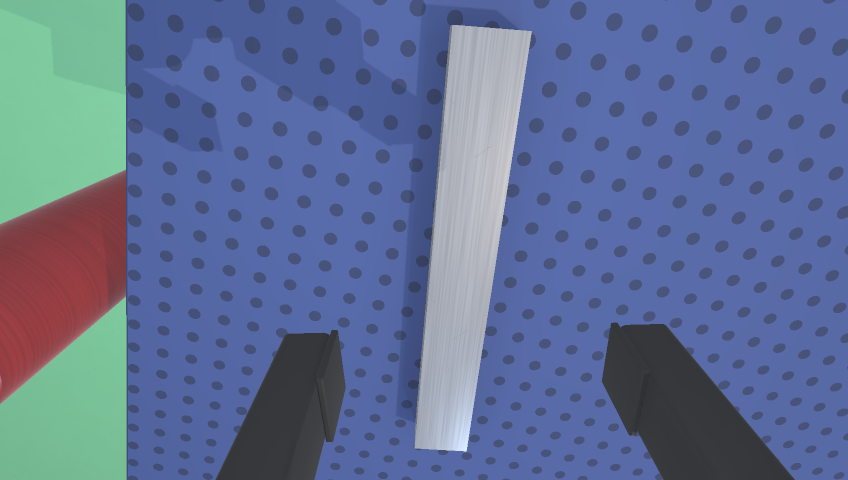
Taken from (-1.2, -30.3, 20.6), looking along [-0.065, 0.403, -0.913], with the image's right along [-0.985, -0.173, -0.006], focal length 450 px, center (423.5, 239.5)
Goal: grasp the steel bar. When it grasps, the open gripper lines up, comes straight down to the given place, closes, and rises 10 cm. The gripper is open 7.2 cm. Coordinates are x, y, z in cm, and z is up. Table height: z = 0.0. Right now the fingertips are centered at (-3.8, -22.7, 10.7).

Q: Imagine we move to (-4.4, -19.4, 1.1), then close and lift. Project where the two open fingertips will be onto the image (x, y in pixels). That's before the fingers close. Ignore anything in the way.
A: (380, 288) and (524, 284)

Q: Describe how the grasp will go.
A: It's held firmly, and lifts cleanly.
